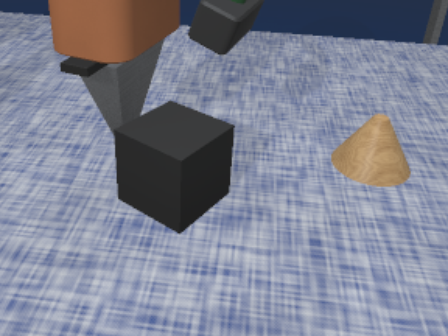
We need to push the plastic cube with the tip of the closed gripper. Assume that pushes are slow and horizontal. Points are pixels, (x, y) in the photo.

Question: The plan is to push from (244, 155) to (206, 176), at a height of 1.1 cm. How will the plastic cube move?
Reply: It slides, and turns clockwise by about 20° (seen from above).
